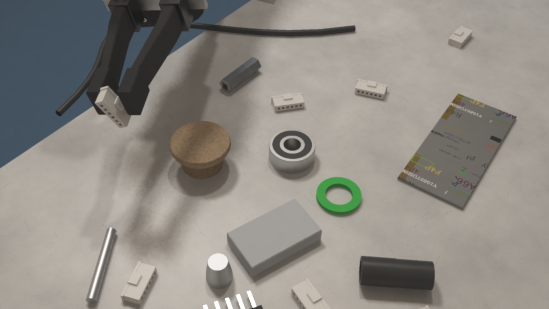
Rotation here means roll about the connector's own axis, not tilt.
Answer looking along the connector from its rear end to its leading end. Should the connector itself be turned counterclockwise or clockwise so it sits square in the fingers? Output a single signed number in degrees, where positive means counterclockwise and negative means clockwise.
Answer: 18
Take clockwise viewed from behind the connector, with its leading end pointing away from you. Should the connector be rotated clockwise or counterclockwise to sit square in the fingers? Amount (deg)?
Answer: Counterclockwise, 18°
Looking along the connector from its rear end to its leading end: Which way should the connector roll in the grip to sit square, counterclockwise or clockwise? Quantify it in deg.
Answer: Counterclockwise, 18°
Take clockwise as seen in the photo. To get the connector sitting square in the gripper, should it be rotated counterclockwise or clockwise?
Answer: Clockwise
